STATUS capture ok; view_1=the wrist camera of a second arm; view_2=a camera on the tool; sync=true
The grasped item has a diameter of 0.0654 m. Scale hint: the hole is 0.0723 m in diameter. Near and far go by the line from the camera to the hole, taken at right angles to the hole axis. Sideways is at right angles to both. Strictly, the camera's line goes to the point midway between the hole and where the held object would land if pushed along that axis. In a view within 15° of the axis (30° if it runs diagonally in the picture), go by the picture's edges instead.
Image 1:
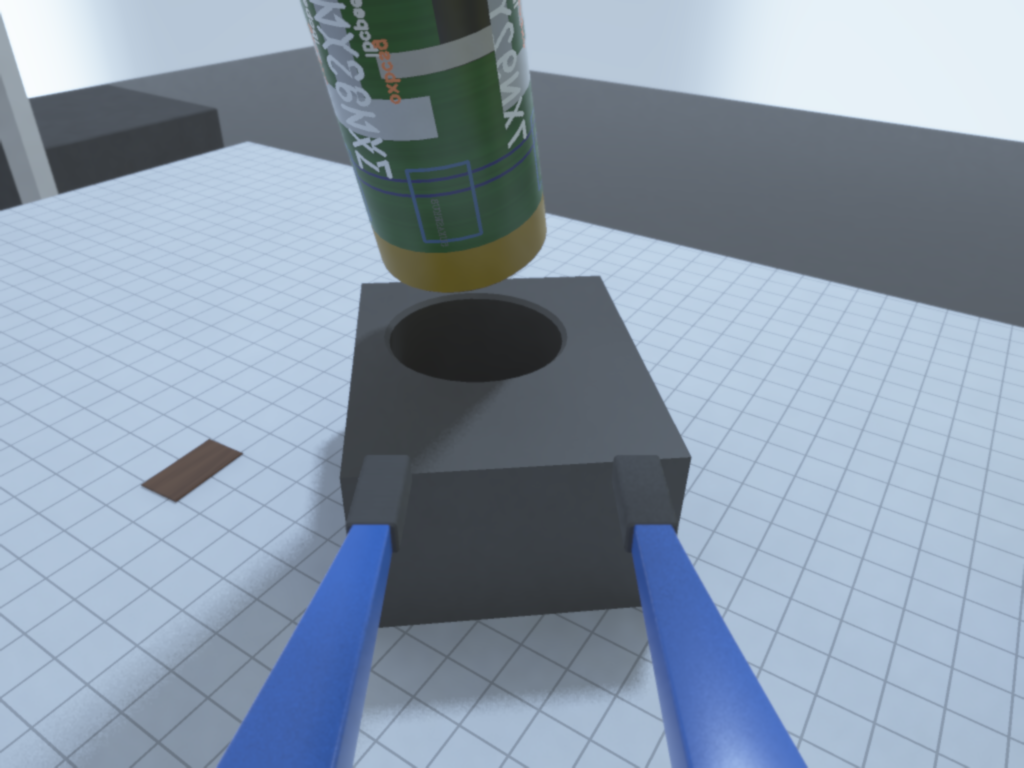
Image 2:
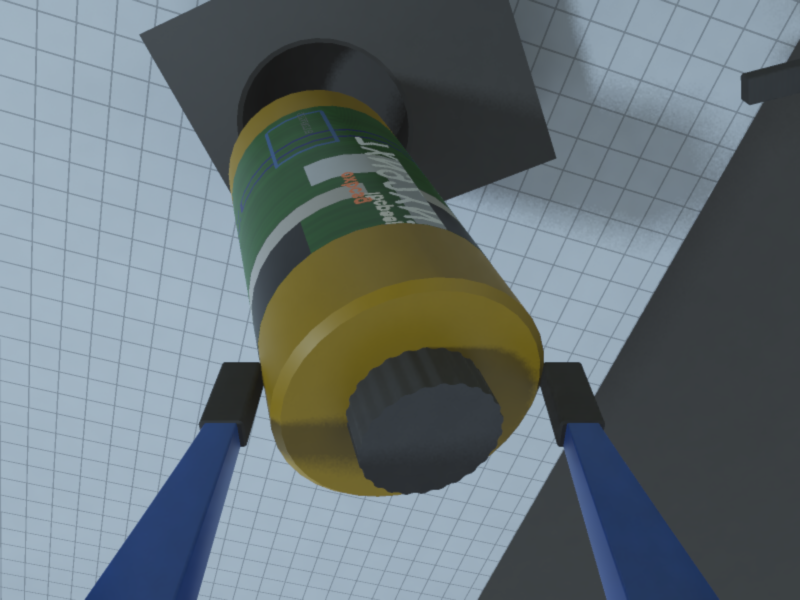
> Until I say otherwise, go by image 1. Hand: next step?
Swing the grasped item's tail end 9° to the right and 14° further from the camera, pivoting on its leading end. Move the grasped item 4.4 mm to the right. Then push it straight in.
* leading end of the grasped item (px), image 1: (464, 241)
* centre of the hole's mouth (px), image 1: (476, 333)
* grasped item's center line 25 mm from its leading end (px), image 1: (452, 186)
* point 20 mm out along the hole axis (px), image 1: (475, 289)
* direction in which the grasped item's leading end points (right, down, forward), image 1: [0.13, 0.67, 0.73]
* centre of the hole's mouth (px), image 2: (325, 131)
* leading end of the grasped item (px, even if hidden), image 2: (316, 173)
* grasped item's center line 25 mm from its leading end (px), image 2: (328, 201)
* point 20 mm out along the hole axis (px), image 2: (320, 145)
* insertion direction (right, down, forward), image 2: [0.00, -0.51, 0.86]
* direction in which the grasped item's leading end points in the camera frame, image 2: [-0.28, -0.55, 0.79]
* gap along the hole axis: 40.3 mm
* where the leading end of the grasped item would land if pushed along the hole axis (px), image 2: (326, 142)
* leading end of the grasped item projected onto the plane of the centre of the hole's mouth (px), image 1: (465, 331)
